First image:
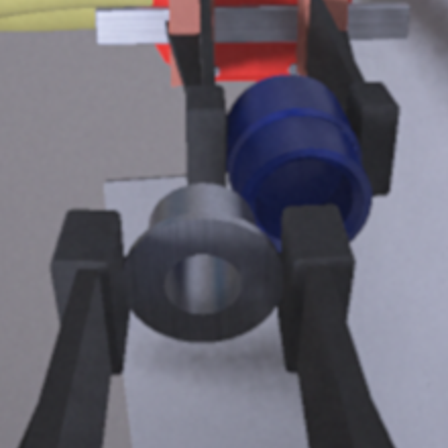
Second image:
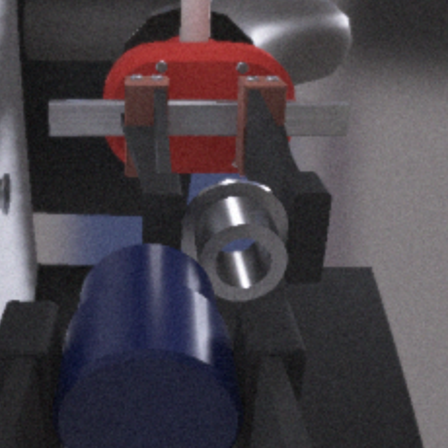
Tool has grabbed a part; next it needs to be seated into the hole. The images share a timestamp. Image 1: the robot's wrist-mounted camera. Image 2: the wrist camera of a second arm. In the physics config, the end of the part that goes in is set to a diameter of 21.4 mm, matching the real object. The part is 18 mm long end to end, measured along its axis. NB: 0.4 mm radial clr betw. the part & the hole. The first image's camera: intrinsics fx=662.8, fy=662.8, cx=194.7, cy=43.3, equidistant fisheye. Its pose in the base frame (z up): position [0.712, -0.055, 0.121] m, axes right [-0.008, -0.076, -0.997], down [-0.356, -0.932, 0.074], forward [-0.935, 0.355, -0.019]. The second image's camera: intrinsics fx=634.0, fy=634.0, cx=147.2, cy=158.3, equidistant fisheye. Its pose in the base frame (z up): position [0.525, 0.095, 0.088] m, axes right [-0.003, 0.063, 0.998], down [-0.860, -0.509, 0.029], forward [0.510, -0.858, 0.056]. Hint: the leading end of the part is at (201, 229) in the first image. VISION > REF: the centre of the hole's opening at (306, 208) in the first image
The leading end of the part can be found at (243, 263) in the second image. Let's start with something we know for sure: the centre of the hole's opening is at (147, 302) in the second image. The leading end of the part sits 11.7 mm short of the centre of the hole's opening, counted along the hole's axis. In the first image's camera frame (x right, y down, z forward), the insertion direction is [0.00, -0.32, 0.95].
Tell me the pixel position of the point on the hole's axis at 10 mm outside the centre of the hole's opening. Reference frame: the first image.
(313, 234)

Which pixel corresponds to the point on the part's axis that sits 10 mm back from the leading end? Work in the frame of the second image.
(237, 244)

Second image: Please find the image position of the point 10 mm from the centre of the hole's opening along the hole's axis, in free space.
(147, 280)

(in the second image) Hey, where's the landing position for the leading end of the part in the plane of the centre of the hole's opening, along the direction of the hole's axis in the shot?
(250, 289)

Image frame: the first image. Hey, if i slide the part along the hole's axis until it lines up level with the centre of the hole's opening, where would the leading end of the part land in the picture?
(201, 198)

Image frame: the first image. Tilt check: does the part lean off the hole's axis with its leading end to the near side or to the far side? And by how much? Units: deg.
0°

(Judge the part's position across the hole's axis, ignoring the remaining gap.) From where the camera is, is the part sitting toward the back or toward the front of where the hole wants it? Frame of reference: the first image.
front

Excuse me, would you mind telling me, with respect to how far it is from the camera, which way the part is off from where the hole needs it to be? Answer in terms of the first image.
Too near the camera
